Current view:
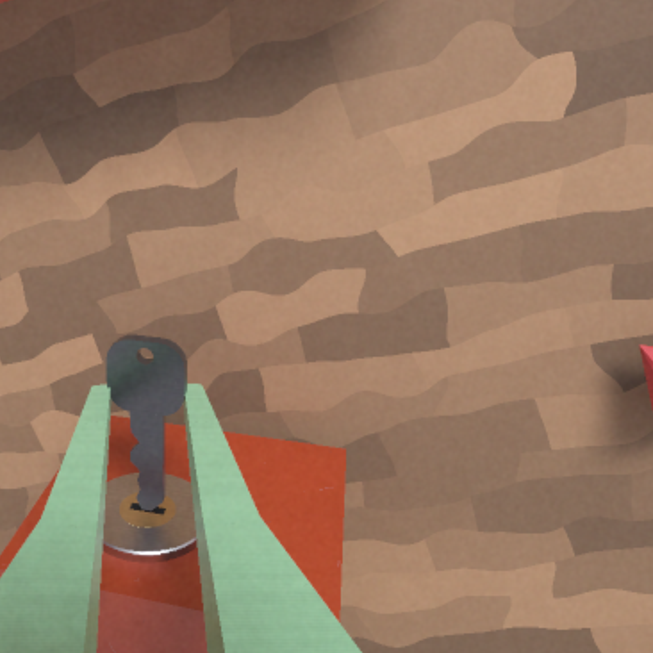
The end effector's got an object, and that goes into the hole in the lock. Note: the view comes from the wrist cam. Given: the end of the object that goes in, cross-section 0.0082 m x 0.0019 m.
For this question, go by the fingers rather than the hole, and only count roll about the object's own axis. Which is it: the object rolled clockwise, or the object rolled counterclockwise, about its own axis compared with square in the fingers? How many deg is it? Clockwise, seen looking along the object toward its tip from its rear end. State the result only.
clockwise, 16°
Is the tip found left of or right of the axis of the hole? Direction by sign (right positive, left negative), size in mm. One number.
0.0
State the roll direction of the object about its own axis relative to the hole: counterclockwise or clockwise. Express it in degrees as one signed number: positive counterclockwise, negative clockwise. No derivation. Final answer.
0
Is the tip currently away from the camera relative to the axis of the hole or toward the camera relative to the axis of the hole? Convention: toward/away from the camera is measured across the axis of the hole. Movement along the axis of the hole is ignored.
toward
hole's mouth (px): (147, 508)
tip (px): (147, 507)
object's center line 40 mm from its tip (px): (146, 360)
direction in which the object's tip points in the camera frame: [0.00, 0.94, 0.34]
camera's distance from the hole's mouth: 18.8 cm
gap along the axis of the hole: 2.4 mm
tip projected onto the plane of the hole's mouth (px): (147, 515)
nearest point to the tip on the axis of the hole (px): (147, 500)
